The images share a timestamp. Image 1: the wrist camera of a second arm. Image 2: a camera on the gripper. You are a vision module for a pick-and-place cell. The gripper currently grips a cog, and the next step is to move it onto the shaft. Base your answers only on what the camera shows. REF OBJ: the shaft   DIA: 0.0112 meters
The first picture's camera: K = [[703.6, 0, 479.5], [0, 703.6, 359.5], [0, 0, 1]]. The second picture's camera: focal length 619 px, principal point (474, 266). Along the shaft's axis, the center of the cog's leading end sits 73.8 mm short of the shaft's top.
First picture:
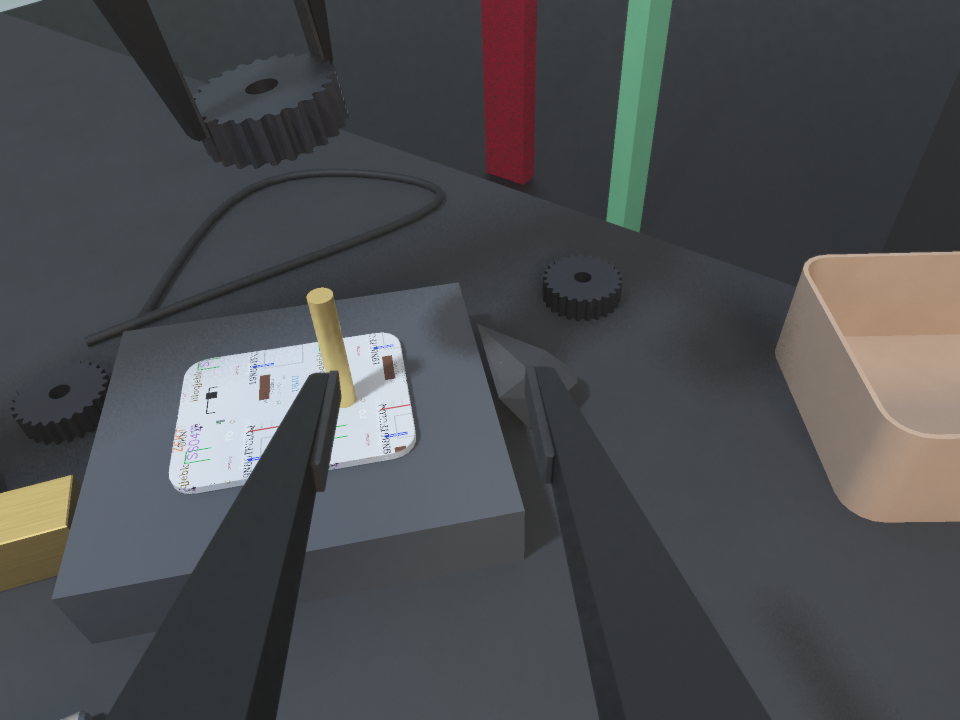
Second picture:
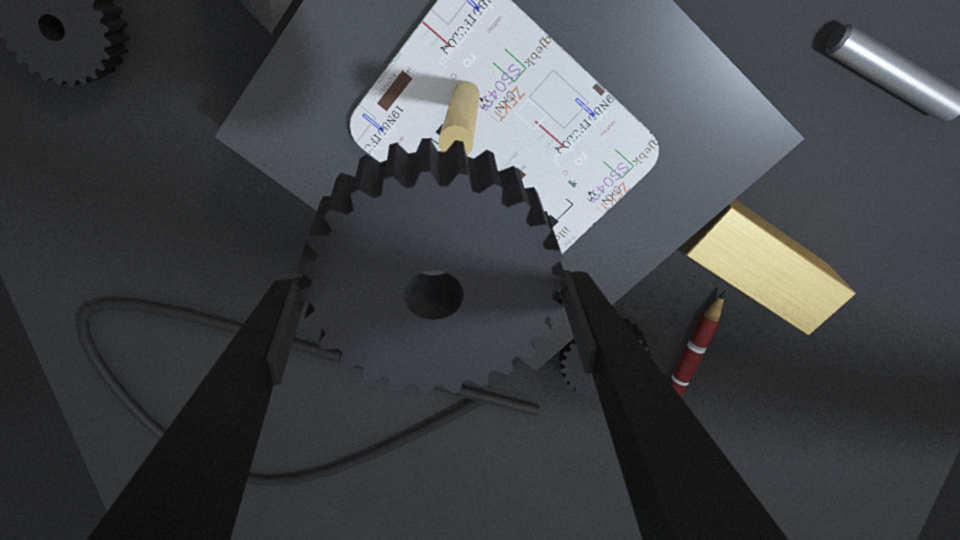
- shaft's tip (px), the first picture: (319, 295)
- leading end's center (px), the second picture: (433, 252)

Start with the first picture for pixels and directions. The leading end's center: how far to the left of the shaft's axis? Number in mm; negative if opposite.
0
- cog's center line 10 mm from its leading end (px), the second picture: (433, 278)
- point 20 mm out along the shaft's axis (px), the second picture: (451, 164)
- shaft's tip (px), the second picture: (455, 143)
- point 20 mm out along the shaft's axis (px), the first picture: (310, 256)
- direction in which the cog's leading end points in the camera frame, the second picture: [-0.06, -0.53, 0.84]
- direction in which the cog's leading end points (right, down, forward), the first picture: [0.15, 0.69, 0.71]
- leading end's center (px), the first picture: (278, 130)

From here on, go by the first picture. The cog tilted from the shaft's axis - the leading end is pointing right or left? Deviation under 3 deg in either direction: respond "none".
right

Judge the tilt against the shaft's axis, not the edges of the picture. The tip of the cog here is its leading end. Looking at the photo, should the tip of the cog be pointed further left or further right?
It should be pointed further left.
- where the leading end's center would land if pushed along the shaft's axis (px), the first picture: (318, 295)
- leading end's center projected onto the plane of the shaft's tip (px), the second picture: (455, 145)
